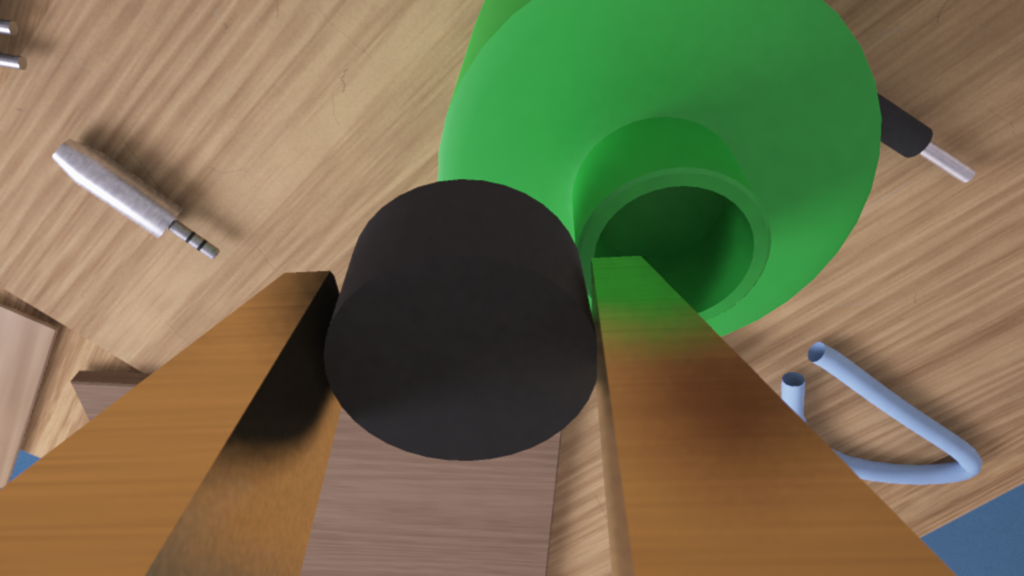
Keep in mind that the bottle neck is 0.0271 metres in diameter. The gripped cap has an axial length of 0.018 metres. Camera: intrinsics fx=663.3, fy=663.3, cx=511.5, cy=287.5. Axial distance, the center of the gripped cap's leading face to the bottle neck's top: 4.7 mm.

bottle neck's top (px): (673, 257)
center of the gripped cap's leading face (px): (467, 282)
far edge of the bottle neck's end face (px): (670, 328)
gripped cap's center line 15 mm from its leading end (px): (463, 354)
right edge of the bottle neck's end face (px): (767, 250)
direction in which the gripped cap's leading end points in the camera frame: [-0.03, -0.58, 0.82]
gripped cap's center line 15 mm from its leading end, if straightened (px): (456, 354)
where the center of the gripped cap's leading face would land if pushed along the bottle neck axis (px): (470, 263)
